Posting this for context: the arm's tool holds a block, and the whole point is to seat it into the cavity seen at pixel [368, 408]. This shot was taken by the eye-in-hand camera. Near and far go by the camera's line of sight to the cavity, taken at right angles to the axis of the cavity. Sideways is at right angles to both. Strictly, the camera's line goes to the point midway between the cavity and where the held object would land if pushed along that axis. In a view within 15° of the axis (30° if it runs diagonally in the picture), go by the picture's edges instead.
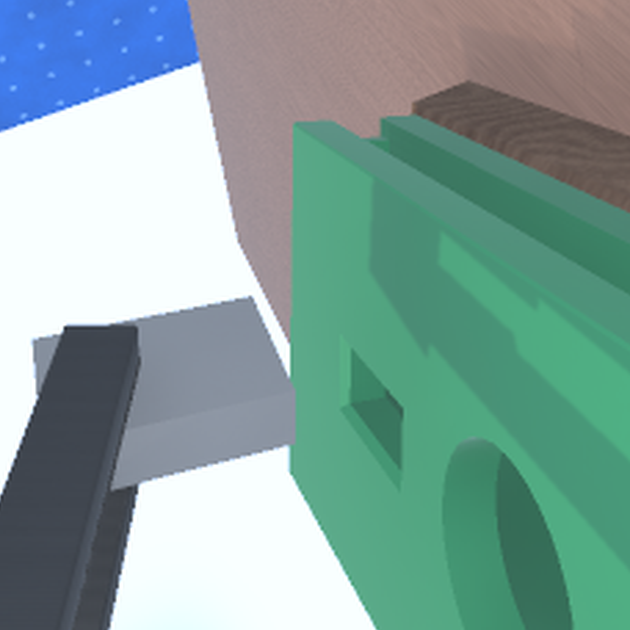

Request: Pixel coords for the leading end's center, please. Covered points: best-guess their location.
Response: (272, 365)
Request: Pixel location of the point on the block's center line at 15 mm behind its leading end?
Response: (164, 389)
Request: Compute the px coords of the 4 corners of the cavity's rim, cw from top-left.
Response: (343, 346), (398, 412), (397, 479), (342, 404)
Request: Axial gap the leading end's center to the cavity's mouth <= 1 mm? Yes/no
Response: No
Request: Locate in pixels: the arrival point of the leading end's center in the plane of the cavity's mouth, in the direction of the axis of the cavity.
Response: (395, 346)
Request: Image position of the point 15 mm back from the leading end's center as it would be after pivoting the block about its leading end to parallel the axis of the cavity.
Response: (164, 381)
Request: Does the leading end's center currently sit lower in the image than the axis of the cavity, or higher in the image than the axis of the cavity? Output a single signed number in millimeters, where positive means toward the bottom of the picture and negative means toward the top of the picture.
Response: -8
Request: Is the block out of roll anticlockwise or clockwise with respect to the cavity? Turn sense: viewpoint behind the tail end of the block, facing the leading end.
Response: Clockwise
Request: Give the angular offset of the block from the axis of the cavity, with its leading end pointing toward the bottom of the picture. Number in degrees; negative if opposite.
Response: -4
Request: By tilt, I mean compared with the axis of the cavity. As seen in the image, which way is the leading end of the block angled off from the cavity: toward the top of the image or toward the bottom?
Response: top
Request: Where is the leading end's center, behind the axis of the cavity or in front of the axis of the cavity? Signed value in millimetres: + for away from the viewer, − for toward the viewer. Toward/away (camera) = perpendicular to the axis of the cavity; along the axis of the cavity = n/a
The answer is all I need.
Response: -15
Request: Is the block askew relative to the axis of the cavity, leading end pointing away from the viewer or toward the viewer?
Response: Toward
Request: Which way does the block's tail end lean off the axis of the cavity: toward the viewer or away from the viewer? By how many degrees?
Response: Away, 3 degrees
